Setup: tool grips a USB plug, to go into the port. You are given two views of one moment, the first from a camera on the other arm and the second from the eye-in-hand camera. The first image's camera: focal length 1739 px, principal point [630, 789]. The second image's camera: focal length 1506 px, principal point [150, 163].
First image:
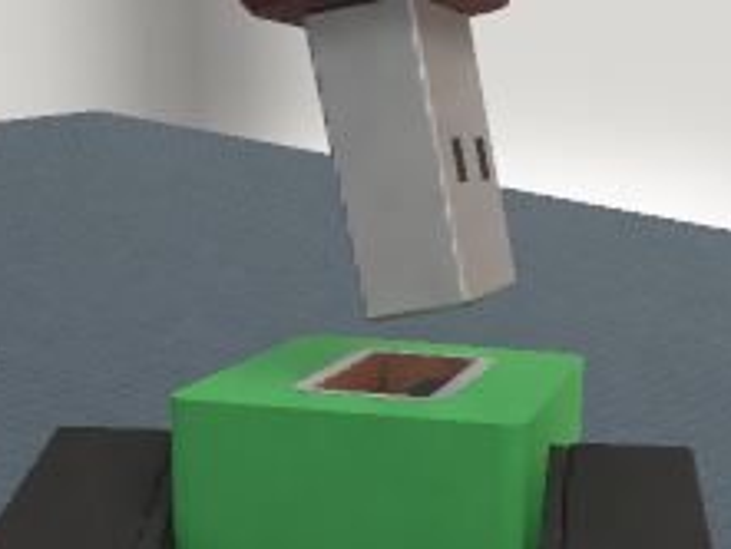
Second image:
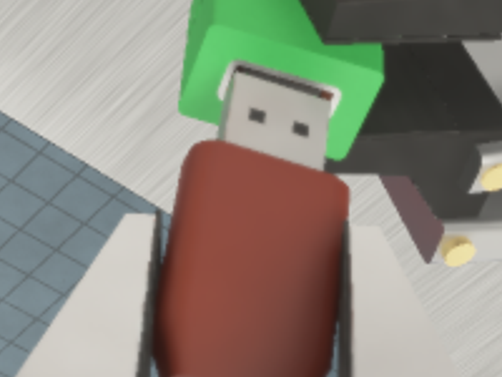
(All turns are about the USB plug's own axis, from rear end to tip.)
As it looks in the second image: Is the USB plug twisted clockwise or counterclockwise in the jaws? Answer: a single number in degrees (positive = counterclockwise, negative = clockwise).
-17

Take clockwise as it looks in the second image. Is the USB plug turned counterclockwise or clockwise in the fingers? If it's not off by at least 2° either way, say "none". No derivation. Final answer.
clockwise

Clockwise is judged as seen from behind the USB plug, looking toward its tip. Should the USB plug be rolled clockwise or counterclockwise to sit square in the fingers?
counterclockwise
